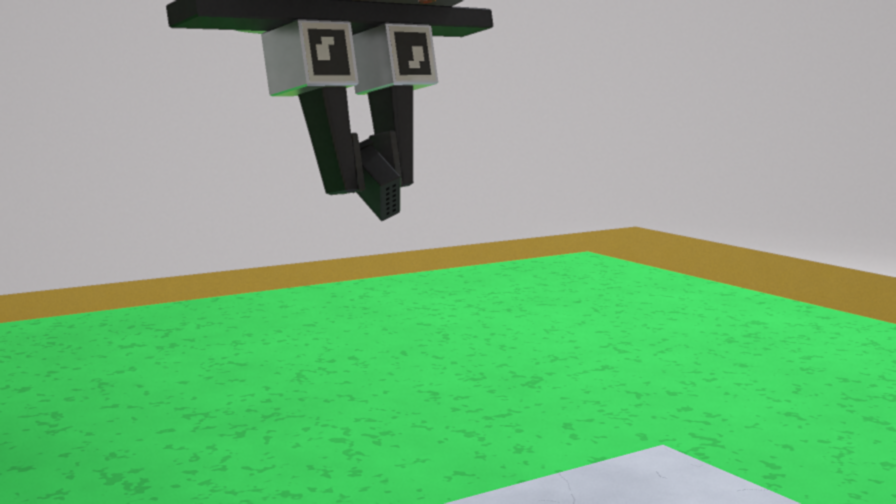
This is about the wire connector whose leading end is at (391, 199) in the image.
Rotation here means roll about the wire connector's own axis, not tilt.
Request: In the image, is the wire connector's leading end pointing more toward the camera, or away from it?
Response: Toward

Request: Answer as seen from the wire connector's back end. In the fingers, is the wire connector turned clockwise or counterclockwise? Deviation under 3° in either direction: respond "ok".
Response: Clockwise

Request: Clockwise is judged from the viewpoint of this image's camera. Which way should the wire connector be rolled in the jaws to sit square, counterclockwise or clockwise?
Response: Clockwise

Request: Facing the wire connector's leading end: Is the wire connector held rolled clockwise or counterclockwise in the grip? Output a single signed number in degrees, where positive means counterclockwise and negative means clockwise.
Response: 26
